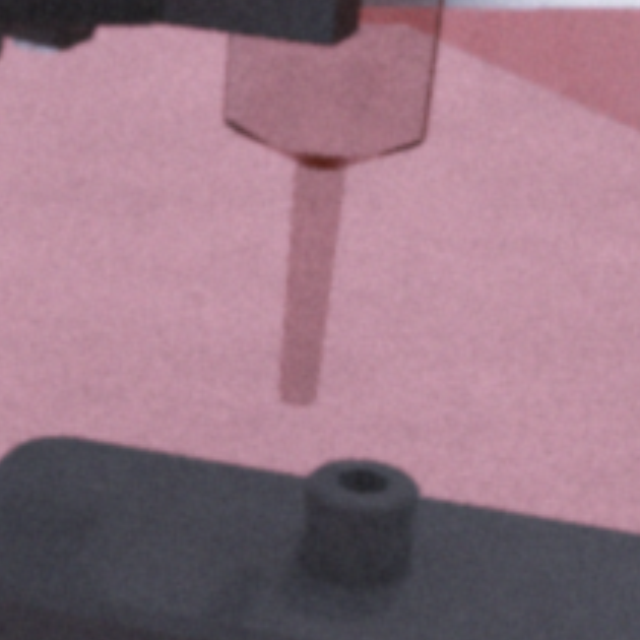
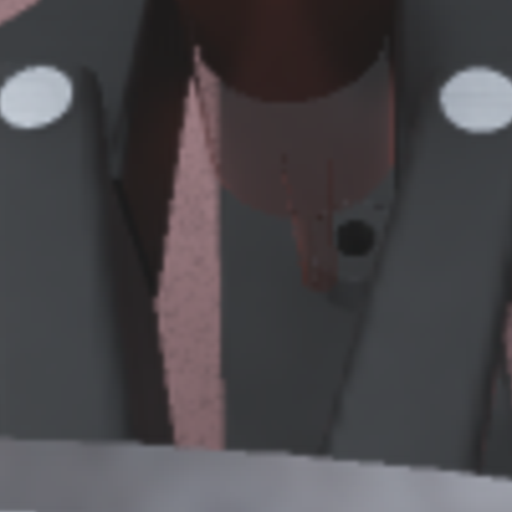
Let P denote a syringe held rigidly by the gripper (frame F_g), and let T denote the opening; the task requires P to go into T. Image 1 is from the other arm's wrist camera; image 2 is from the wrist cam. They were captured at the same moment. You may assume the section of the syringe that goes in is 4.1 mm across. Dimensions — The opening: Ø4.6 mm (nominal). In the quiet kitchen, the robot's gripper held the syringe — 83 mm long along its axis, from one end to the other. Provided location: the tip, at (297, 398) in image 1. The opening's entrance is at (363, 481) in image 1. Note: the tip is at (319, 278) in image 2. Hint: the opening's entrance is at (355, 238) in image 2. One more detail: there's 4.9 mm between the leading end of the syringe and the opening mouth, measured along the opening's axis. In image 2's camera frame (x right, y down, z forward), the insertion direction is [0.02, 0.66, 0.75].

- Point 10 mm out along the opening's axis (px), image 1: (373, 372)
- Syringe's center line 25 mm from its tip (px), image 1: (325, 111)
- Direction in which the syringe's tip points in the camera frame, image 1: [-0.08, 0.87, 0.49]
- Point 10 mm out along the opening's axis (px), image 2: (349, 188)
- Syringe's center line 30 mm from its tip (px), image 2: (297, 92)
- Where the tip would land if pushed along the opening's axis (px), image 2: (323, 300)
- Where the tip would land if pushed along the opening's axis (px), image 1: (293, 449)
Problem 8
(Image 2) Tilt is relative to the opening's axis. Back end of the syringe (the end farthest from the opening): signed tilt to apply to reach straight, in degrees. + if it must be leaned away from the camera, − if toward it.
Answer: -1.6°
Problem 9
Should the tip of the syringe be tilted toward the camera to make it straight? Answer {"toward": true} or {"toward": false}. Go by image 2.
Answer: {"toward": false}
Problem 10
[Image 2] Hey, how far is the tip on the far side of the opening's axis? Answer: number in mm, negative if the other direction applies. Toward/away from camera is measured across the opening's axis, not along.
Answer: -6.9
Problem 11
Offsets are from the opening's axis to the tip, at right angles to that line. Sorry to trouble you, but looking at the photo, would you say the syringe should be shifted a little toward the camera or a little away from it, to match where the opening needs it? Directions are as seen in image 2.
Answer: away
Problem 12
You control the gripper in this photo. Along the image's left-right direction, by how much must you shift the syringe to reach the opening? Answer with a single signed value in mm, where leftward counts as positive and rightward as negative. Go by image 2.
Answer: -4.2 mm
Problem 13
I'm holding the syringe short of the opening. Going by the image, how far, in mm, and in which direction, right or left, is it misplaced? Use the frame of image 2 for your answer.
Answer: 4.2 mm, left
